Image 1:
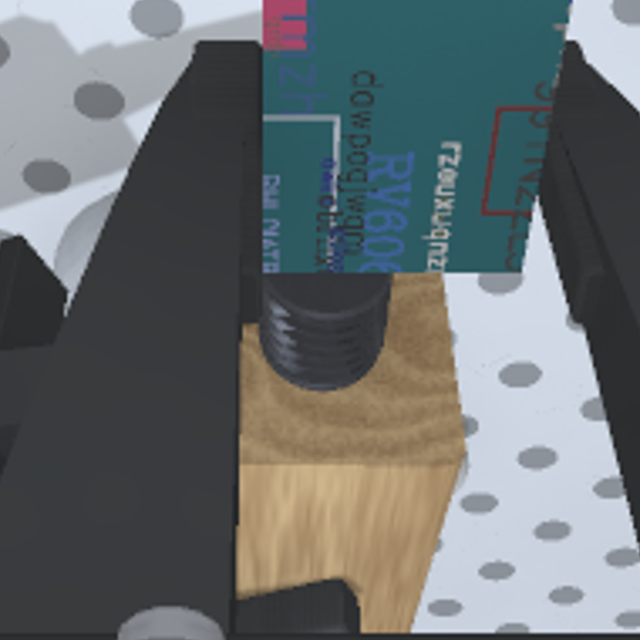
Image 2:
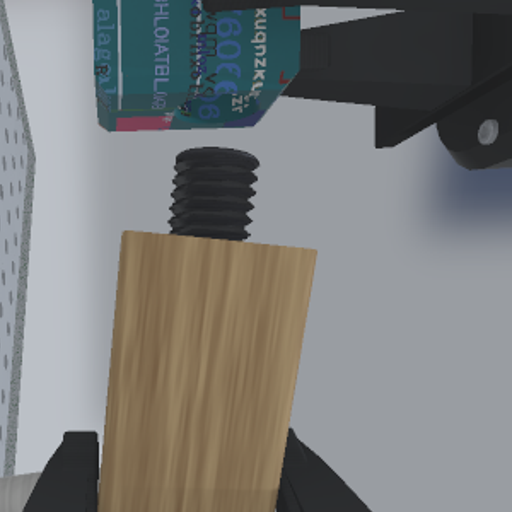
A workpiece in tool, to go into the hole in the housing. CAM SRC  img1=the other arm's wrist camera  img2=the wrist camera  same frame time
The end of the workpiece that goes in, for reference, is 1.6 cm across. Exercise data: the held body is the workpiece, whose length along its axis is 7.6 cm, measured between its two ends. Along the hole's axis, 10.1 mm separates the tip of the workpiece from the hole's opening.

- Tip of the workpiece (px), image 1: (325, 256)
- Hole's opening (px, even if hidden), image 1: (371, 198)
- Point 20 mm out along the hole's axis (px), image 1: (363, 317)
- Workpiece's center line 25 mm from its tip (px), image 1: (318, 368)
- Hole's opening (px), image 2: (216, 109)
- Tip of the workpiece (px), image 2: (217, 158)
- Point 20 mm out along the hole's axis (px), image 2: (216, 216)
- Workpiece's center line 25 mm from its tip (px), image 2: (200, 293)
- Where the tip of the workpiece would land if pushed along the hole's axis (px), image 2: (217, 101)
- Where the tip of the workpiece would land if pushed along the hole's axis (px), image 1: (328, 193)
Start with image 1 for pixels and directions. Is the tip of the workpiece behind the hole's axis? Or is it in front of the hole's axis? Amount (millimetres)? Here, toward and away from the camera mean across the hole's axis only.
0.3 mm behind
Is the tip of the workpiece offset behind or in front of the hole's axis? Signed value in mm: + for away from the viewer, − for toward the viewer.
0.3
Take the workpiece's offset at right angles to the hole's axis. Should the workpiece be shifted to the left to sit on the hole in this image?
No
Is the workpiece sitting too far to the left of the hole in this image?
Yes
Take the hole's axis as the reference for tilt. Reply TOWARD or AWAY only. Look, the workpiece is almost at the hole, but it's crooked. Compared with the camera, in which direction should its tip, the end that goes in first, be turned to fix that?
AWAY
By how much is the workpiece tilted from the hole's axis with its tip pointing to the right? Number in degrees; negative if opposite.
1
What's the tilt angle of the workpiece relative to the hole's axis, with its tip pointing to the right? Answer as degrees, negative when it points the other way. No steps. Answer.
1
